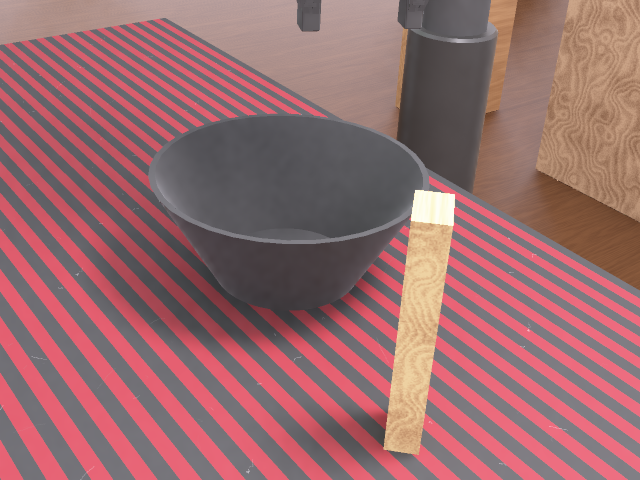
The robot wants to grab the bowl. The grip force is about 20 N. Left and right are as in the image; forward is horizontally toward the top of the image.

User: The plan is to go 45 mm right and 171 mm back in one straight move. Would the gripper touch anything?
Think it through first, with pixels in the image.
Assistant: Path of the gripper's tip: (359, 26) to (503, 183)
Height above the table: 143 mm to 143 mm
Nothing is in the way.
Answer: No
